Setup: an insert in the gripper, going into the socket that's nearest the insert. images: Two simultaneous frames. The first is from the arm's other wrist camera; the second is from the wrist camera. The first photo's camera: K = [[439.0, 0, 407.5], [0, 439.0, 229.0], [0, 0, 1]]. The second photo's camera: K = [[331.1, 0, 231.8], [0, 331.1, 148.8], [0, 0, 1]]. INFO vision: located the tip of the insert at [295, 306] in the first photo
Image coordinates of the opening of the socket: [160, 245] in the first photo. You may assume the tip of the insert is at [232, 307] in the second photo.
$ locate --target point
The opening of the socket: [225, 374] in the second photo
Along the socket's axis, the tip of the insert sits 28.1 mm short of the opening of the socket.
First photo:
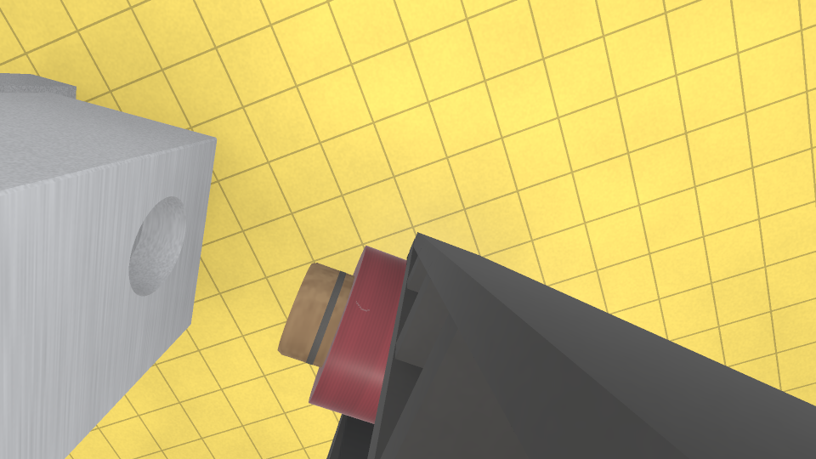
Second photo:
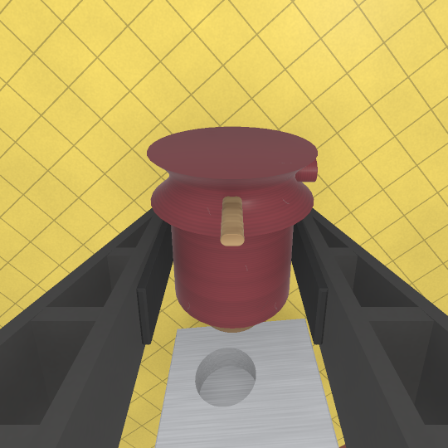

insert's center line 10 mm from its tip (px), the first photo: [342, 322]
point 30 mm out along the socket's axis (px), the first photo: [311, 283]
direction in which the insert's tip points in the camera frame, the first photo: [-0.93, -0.35, -0.11]
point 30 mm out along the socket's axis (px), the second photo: [214, 301]
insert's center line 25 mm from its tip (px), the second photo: [232, 233]
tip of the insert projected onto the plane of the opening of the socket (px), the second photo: [241, 376]
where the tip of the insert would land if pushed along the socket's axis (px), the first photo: [155, 271]
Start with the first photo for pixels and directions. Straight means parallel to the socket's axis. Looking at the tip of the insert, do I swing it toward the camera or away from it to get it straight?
Away
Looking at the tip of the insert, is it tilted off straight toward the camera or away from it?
Toward
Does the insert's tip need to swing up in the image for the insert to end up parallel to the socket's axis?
no
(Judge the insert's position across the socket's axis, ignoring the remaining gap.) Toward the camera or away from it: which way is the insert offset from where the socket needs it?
Away
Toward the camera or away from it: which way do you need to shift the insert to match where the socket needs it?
Toward
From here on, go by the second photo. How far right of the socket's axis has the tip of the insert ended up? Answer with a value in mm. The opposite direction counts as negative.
5.0
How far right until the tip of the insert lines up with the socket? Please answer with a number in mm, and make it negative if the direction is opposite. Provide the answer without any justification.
-5.0
